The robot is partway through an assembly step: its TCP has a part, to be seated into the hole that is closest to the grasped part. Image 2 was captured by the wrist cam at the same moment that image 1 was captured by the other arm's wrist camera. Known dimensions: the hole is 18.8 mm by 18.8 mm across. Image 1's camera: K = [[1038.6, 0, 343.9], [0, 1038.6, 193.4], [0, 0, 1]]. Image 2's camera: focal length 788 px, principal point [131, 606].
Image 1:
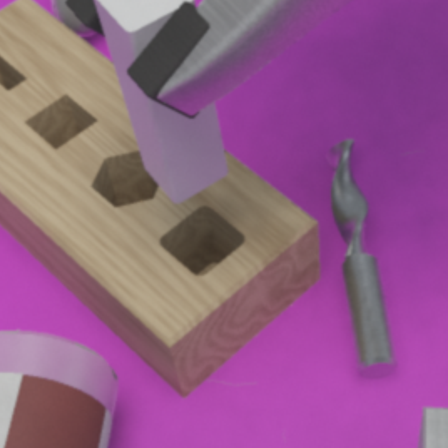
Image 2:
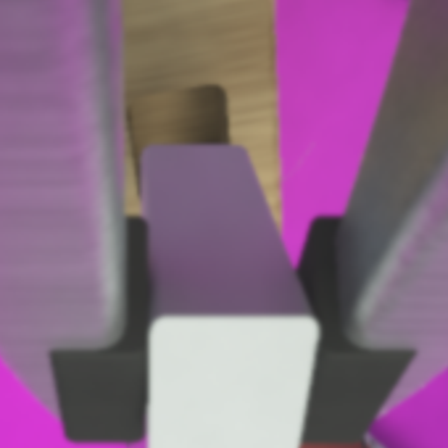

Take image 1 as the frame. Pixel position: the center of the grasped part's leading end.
[186, 168]
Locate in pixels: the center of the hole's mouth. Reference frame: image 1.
[202, 240]
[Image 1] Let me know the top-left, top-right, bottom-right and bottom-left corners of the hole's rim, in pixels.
[155, 241], [204, 202], [249, 239], [199, 279]
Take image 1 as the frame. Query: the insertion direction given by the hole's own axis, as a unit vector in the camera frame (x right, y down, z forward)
[0.00, 0.61, 0.79]
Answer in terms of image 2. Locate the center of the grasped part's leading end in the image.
[192, 203]
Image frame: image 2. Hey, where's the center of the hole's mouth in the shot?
[180, 148]
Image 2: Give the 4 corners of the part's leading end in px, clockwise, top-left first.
[141, 145], [249, 145], [239, 256], [140, 256]
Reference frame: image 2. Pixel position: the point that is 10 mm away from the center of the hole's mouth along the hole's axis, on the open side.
[183, 161]
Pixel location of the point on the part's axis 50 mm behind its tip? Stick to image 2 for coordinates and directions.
[219, 346]
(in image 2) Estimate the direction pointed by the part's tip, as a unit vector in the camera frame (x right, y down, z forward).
[-0.01, -0.70, 0.72]
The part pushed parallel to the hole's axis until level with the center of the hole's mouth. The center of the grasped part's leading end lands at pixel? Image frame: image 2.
[182, 153]
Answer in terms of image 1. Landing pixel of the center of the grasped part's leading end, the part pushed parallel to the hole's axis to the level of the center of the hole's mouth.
[200, 242]
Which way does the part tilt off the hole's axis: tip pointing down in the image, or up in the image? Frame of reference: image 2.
Up
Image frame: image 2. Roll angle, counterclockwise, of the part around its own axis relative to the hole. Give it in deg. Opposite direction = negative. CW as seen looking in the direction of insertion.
-9
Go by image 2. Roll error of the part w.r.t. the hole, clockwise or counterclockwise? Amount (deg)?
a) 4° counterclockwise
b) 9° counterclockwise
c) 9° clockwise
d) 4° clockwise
c
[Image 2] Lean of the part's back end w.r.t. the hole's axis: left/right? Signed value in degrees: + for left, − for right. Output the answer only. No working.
0
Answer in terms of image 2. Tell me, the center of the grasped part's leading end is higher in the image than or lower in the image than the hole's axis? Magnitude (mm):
Lower, 0.9 mm
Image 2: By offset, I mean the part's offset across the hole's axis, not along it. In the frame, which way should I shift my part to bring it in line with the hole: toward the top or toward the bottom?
top
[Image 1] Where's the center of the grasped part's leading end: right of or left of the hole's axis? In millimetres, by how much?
Left, 0.6 mm
